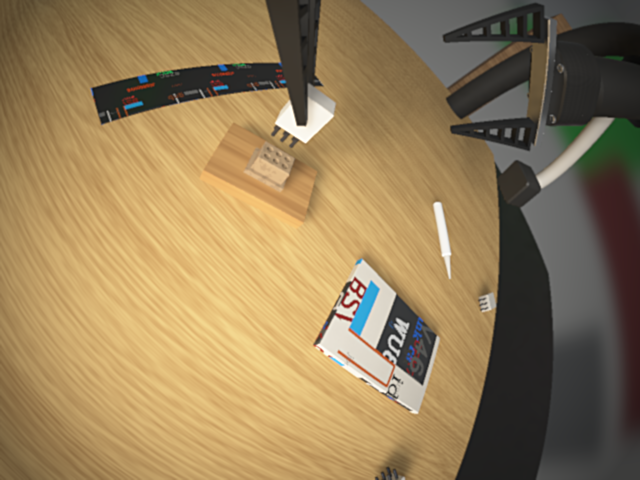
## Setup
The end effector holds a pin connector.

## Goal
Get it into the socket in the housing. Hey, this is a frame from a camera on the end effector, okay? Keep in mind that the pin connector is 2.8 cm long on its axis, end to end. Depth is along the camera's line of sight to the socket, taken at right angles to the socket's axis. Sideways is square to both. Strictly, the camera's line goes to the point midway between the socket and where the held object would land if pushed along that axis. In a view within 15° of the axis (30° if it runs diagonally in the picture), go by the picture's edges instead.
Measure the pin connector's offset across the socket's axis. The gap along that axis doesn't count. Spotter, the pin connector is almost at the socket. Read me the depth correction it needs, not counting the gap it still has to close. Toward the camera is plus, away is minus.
+2.3 mm
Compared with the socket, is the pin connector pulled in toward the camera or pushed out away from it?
Pushed out
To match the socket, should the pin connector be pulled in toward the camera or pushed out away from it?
Pulled in
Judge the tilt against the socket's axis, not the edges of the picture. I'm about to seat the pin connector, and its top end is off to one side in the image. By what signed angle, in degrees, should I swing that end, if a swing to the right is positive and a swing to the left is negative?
-3°
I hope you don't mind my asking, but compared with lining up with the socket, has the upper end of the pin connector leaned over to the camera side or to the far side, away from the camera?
Far side
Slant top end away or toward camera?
toward
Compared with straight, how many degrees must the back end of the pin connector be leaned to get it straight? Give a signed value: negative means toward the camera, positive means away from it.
-3°
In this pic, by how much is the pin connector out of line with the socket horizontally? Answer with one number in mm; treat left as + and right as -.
+4.1 mm
